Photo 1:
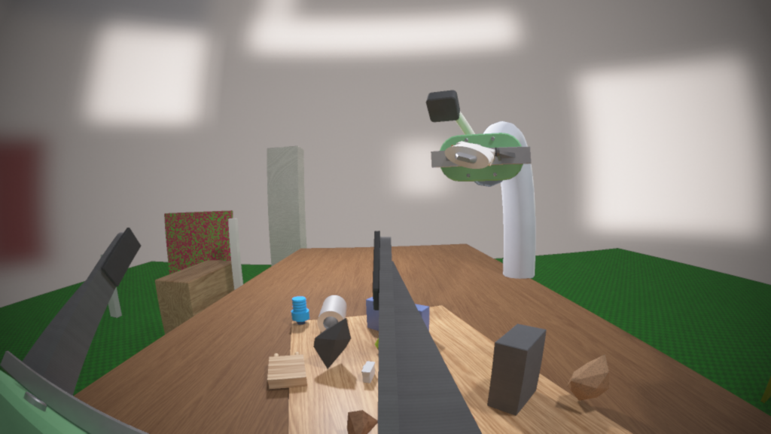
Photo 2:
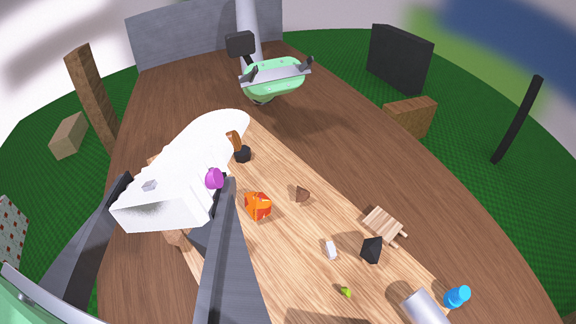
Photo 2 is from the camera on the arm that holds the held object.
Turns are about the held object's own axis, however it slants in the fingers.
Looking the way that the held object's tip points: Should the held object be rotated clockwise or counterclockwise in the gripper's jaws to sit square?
clockwise

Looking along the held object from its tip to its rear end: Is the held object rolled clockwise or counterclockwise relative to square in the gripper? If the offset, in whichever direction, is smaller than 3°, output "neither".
clockwise

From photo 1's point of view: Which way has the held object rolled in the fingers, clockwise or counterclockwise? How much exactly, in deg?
clockwise, 17°
